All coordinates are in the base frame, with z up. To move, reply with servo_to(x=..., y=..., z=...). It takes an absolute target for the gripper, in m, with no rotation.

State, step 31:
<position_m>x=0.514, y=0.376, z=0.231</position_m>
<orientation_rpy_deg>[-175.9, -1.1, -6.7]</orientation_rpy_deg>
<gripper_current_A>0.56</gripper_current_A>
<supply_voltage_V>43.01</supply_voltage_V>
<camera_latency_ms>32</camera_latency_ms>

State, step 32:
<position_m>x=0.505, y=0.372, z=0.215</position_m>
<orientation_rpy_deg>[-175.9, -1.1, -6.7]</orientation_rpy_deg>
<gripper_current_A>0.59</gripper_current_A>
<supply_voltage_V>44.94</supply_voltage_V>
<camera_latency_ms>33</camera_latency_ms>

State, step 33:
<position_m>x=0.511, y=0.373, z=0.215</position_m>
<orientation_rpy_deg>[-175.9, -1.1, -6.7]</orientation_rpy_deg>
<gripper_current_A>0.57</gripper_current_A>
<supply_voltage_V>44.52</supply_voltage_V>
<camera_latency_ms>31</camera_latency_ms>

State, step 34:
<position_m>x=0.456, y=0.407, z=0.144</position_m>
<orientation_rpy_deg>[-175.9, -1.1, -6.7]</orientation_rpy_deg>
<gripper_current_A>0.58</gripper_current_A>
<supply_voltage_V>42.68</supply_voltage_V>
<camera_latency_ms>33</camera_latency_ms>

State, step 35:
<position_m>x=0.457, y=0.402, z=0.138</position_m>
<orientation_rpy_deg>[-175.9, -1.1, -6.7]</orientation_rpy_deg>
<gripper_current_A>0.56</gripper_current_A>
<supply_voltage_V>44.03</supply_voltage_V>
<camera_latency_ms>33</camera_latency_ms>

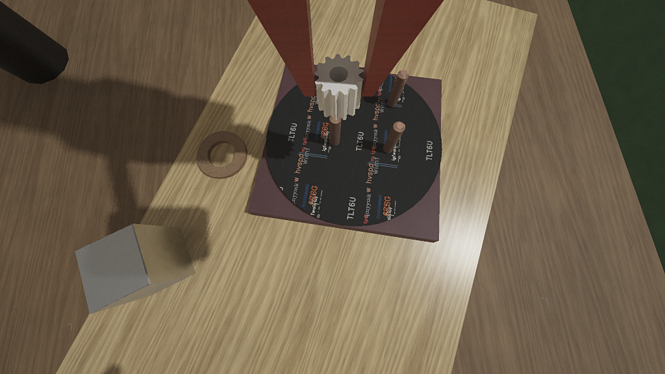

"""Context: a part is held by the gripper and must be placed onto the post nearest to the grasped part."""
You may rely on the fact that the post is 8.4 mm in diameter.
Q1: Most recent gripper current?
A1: 0.56 A
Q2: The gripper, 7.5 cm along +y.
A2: servo_to(x=0.457, y=0.477, z=0.138)
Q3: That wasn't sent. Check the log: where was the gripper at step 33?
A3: x=0.511, y=0.373, z=0.215
